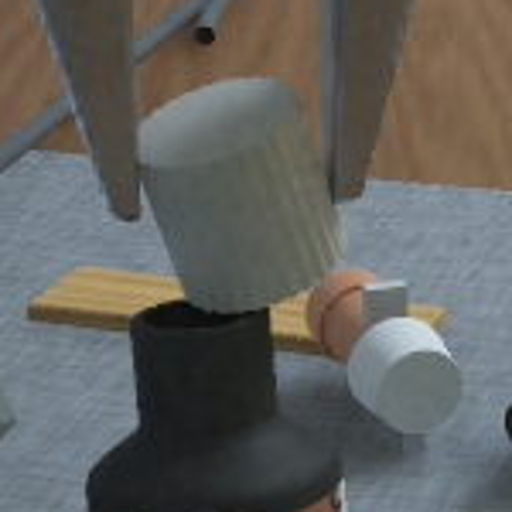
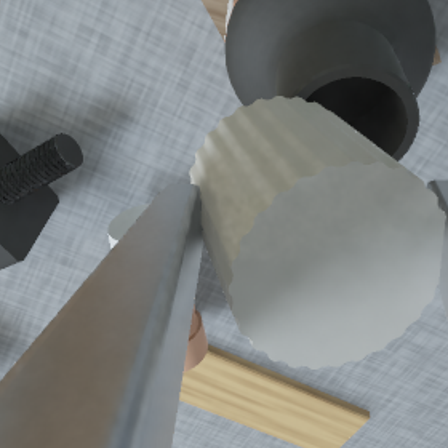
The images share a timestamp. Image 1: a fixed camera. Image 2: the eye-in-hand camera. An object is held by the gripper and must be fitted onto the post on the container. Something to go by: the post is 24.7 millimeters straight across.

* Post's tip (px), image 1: (199, 313)
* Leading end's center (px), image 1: (265, 263)
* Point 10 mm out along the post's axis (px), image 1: (194, 258)
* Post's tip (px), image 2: (350, 128)
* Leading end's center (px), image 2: (276, 181)
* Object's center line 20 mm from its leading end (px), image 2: (317, 235)
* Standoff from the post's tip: 6 mm
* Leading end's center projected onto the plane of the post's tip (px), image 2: (275, 163)
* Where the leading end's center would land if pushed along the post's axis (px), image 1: (267, 293)
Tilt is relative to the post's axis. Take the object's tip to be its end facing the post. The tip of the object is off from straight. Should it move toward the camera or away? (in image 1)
toward
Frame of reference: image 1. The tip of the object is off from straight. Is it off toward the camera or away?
away
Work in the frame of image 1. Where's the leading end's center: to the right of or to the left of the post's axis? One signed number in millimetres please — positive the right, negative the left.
12
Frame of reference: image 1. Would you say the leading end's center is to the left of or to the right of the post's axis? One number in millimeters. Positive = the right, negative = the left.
12
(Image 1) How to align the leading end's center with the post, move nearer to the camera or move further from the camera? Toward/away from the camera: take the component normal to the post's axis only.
Nearer
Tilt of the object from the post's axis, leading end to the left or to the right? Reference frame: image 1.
Right
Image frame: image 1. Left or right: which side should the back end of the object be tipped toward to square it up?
Right
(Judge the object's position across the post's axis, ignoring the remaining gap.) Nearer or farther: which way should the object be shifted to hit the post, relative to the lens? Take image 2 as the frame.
Nearer
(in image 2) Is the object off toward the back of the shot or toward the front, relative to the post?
Toward the back
